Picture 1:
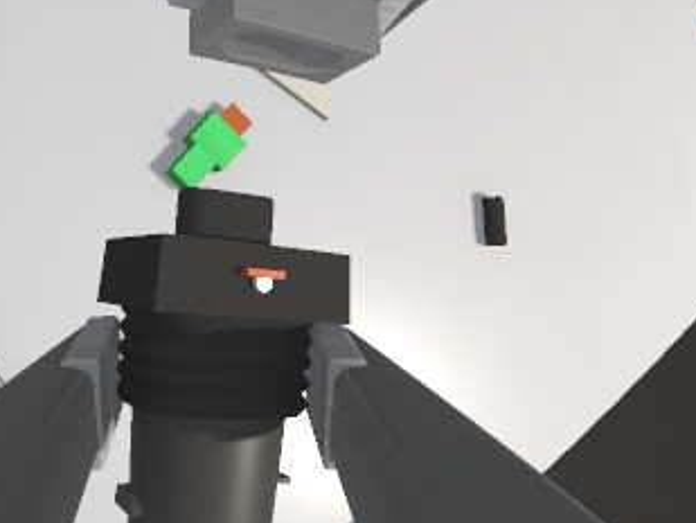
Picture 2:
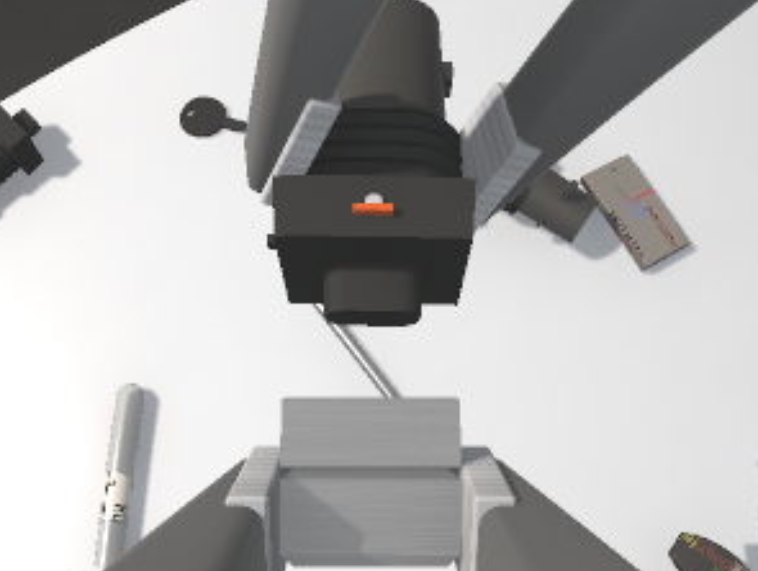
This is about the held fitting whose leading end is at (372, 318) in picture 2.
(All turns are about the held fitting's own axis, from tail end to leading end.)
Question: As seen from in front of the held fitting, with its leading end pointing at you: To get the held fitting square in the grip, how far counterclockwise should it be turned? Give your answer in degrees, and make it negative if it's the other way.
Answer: -24.7
